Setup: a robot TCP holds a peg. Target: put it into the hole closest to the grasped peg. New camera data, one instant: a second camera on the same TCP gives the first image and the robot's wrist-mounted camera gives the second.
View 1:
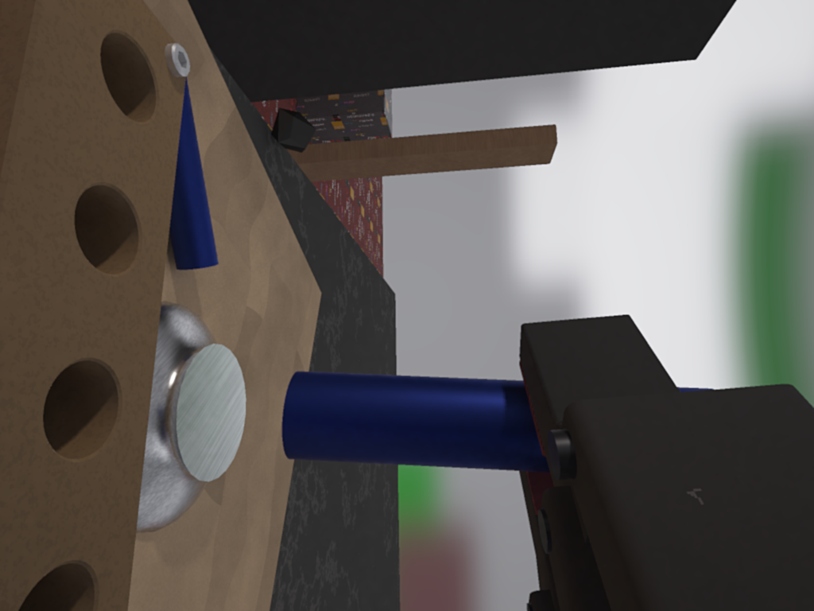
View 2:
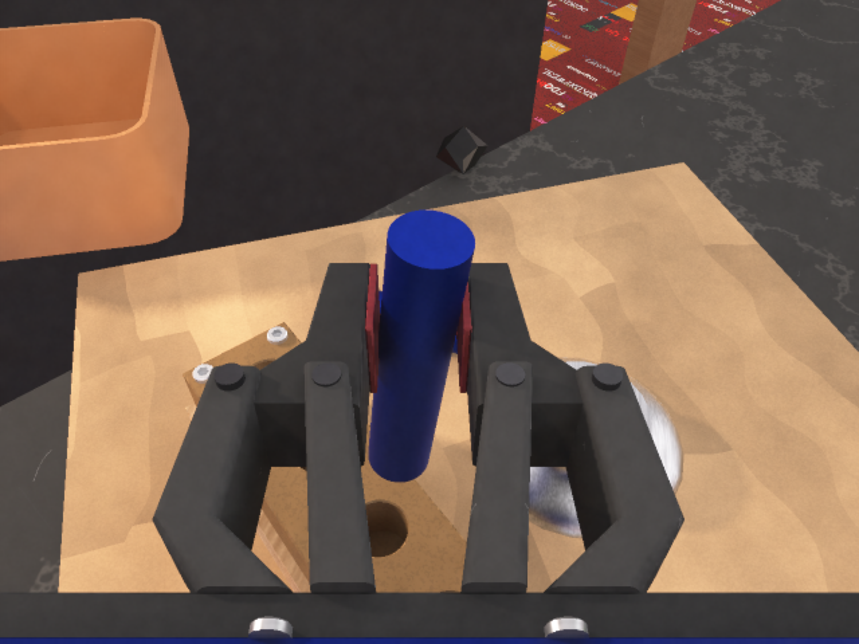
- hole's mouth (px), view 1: (86, 408)
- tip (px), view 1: (295, 414)
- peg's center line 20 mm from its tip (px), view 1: (410, 419)
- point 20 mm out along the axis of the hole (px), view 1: (198, 406)
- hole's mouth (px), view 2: (379, 528)
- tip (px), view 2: (398, 455)
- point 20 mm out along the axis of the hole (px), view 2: (375, 493)
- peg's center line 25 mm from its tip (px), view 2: (407, 394)
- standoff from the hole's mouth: 34 mm
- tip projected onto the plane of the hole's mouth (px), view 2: (401, 517)
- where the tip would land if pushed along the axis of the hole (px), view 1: (114, 416)

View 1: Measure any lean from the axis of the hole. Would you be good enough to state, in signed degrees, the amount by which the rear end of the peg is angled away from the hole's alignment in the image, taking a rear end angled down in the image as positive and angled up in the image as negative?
+3°

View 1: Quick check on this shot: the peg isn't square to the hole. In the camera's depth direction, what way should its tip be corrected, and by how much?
Away from the camera, 5°

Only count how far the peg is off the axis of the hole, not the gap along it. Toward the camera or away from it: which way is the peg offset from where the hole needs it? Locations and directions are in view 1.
Away
